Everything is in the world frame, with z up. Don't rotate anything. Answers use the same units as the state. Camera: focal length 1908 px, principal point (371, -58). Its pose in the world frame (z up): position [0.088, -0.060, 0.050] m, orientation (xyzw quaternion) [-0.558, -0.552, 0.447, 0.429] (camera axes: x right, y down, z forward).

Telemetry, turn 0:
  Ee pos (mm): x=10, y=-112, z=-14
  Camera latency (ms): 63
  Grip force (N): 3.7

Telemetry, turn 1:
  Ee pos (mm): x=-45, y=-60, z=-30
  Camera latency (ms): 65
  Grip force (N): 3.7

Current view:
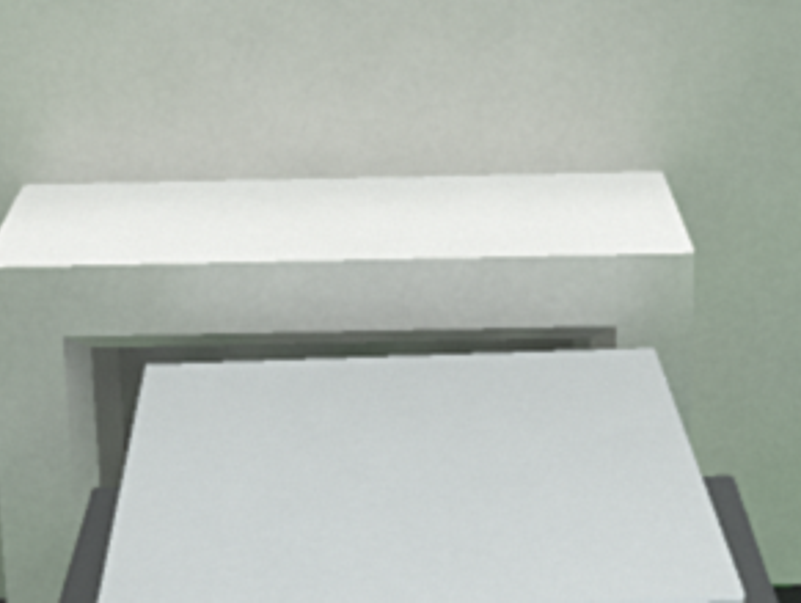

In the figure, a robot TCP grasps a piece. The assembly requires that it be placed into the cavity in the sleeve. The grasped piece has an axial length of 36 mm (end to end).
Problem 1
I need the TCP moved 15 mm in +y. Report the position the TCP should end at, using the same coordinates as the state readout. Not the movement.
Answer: x=-45, y=-45, z=-30
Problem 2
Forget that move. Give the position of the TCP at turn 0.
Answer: x=10, y=-112, z=-14
